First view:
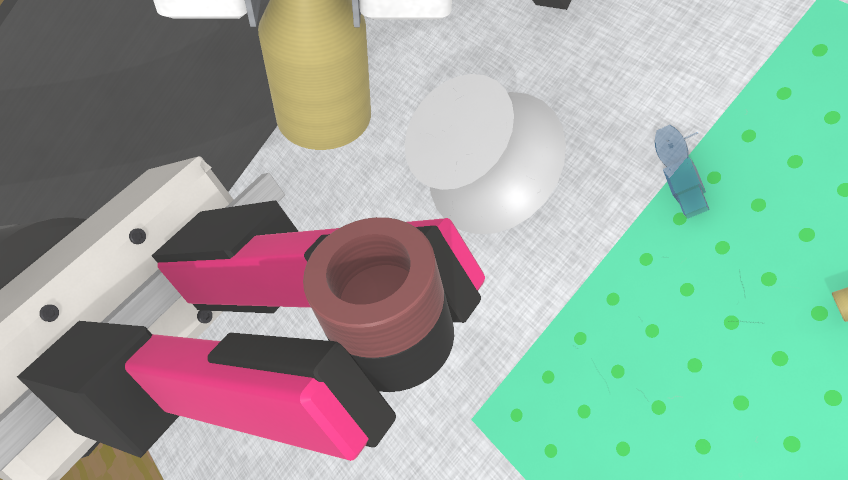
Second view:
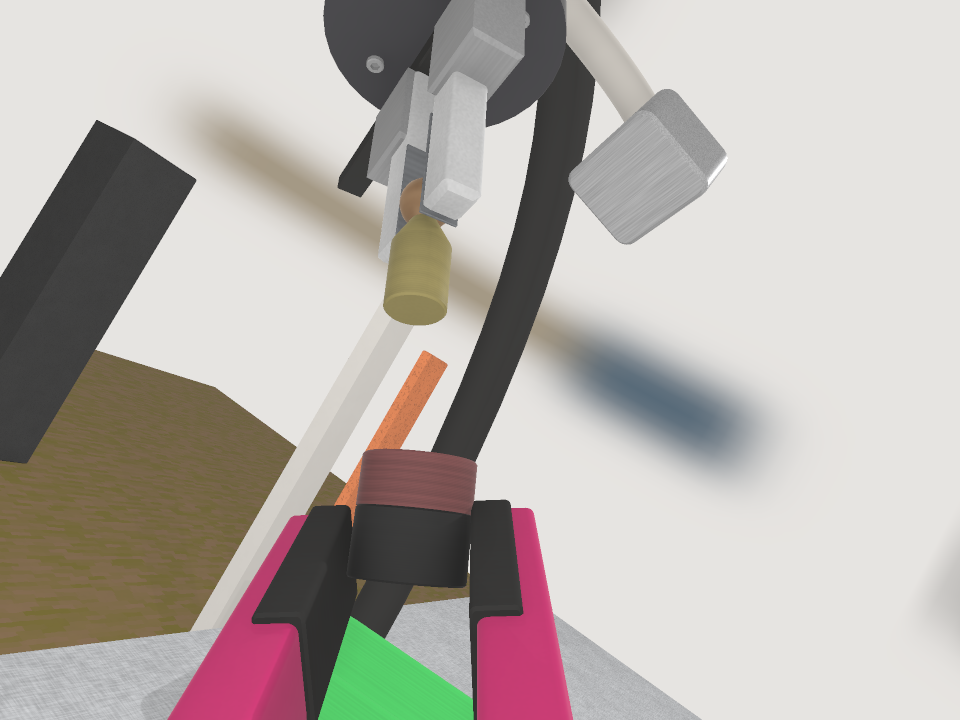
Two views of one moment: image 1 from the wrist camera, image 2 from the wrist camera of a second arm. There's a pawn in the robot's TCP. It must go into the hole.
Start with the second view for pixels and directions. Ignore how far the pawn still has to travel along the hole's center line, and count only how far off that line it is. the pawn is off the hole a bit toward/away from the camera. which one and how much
toward, 1.7 mm
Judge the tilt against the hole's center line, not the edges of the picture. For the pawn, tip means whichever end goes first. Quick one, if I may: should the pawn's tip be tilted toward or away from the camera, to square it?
Away
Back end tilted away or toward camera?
away
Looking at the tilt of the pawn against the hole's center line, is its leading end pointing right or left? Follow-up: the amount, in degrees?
Right, 1 deg
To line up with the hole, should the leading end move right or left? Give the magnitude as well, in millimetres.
Right, 4.8 mm
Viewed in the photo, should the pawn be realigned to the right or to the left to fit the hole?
Right
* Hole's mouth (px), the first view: (368, 268)
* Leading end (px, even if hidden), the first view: (324, 116)
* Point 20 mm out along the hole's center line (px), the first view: (338, 191)
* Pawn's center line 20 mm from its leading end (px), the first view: (309, 3)
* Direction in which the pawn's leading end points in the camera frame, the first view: [-0.01, 0.57, 0.82]
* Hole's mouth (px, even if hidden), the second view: (420, 458)
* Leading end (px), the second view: (414, 310)
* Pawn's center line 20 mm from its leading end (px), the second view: (422, 235)
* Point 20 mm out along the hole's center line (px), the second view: (431, 364)
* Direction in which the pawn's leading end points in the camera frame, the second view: [-0.05, 0.89, -0.46]
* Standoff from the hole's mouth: 30.8 mm
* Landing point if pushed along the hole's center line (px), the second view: (397, 454)
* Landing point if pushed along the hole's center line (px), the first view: (371, 244)
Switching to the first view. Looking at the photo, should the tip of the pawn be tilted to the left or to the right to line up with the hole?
To the right.
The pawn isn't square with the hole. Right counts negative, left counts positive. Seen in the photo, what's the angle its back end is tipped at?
-9°
